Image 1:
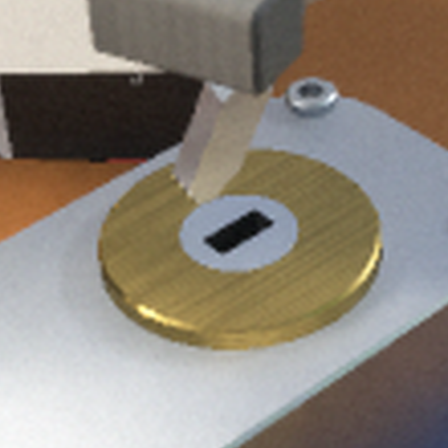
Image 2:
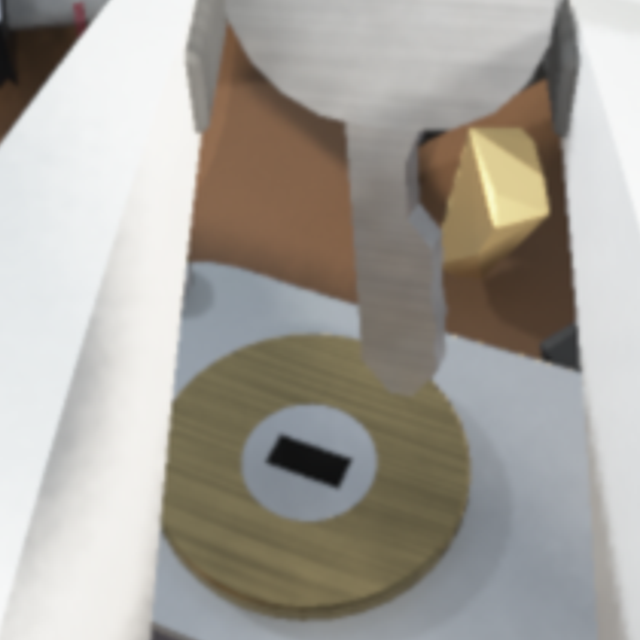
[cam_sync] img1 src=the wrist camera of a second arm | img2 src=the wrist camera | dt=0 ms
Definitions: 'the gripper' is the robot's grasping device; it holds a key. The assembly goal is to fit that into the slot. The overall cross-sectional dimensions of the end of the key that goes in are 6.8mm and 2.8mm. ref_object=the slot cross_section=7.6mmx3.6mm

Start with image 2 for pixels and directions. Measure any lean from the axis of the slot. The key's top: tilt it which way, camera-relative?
Toward the camera.
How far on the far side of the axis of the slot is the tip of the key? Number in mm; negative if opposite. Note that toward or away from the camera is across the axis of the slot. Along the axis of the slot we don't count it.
0.8
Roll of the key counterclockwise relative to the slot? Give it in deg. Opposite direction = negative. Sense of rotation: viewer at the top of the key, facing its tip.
1
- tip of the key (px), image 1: x=197, y=192
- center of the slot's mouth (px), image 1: x=239, y=232
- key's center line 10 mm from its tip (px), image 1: x=224, y=121
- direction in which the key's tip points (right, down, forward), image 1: [-0.35, 0.65, 0.67]
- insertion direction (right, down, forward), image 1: [-0.01, 0.76, 0.65]
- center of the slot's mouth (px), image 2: x=308, y=461
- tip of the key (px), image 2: x=406, y=385
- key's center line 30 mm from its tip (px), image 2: x=391, y=60
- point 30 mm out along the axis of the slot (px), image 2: x=292, y=268
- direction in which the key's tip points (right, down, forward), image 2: [0.05, 0.93, 0.35]
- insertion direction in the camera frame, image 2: [0.00, 0.75, 0.66]
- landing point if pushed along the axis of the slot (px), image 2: x=402, y=452
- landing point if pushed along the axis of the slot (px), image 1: x=206, y=284
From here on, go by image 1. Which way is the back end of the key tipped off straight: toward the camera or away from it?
The back end is tipped toward the camera.
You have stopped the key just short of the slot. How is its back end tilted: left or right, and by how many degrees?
Right, 19°
